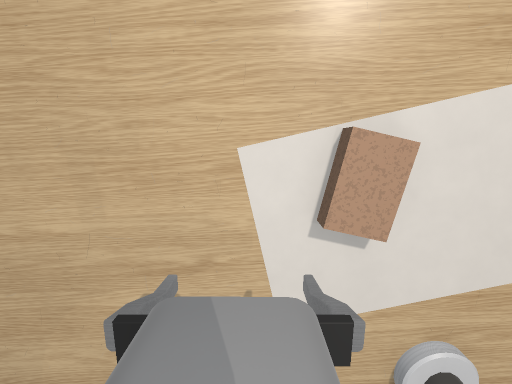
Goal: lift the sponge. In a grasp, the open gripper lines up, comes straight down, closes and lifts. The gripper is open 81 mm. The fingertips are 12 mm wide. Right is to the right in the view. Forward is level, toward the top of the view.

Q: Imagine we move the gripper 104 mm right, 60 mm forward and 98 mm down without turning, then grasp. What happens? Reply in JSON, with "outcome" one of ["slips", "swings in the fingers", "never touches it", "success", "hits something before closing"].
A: {"outcome": "hits something before closing"}

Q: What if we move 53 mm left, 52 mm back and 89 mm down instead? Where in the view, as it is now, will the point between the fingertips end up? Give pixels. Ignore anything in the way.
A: (195, 281)

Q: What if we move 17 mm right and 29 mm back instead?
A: (266, 322)

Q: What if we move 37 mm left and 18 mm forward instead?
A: (181, 256)

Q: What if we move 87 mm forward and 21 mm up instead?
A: (235, 147)

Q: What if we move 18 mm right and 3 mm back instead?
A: (268, 287)

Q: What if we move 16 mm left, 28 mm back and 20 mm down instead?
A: (221, 301)

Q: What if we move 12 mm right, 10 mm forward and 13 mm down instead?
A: (258, 259)
